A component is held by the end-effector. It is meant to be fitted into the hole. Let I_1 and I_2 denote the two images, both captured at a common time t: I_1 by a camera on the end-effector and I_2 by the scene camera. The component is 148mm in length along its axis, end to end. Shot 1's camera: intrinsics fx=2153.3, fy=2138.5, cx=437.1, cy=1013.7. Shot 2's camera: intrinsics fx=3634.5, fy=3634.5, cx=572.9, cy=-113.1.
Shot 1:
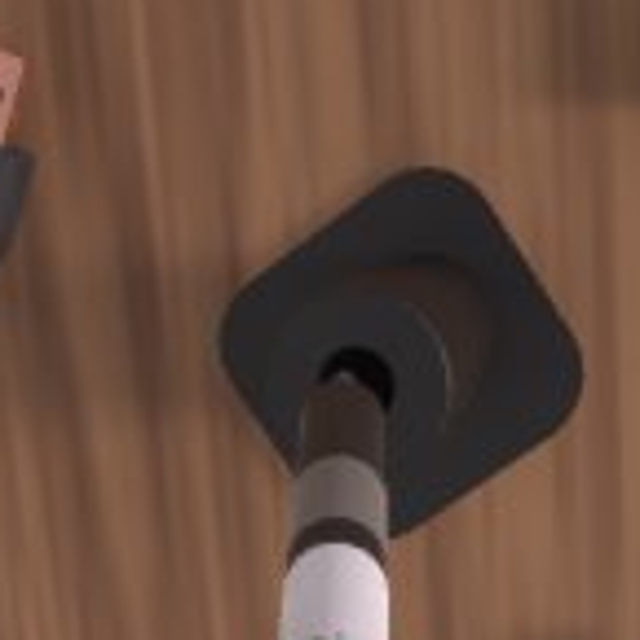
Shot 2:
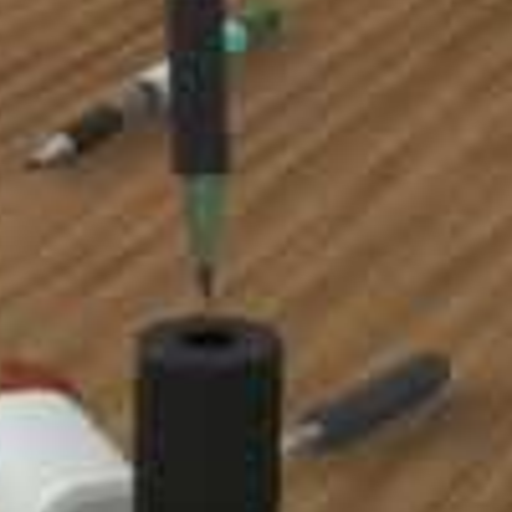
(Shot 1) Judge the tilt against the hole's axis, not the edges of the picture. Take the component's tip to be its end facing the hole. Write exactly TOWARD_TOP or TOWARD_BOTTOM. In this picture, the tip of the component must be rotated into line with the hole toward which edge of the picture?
TOWARD_BOTTOM
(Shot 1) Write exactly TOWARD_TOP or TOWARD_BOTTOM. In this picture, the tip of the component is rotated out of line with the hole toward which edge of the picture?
TOWARD_TOP
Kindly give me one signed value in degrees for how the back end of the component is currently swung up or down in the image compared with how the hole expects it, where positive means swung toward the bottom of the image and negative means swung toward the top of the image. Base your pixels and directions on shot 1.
+9°
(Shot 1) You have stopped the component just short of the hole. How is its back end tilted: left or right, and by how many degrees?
Right, 8°
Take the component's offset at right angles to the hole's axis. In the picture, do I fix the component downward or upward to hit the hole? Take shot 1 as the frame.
Fix it downward in the picture.
